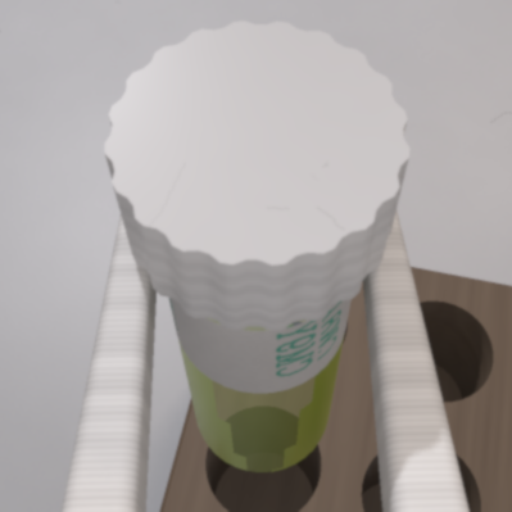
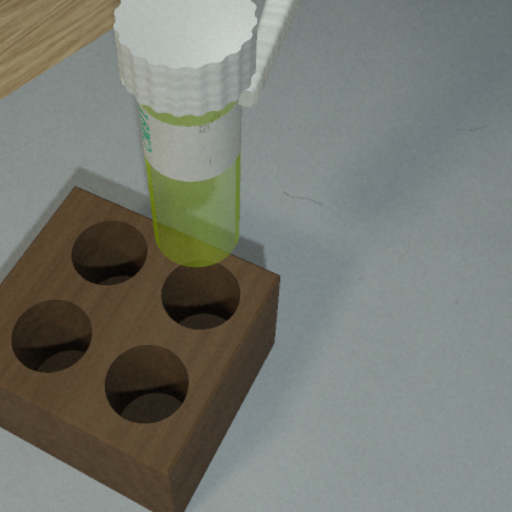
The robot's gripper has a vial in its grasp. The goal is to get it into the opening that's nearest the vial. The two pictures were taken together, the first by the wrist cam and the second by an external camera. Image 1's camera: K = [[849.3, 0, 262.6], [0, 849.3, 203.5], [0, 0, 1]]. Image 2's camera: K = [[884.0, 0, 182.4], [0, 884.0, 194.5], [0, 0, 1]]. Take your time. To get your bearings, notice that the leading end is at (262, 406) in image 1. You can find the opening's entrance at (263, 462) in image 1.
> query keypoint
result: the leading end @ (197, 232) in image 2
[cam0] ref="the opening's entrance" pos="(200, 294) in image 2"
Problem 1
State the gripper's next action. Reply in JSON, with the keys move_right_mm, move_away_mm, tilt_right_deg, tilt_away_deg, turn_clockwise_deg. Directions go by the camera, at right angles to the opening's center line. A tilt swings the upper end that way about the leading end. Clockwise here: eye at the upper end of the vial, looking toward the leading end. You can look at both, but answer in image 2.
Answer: {"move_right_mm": 0.1, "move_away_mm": 0.3, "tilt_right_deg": 0, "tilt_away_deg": 0, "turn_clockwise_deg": 0}
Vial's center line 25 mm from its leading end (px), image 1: (261, 352)
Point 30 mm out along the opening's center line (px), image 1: (262, 418)
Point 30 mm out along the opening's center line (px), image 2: (198, 242)
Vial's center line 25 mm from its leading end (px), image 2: (194, 179)
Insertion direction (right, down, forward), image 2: [0.04, 0.59, 0.81]
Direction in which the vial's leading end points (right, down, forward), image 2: [0.04, 0.59, 0.81]
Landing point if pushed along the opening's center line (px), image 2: (200, 295)
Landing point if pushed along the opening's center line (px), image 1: (263, 460)
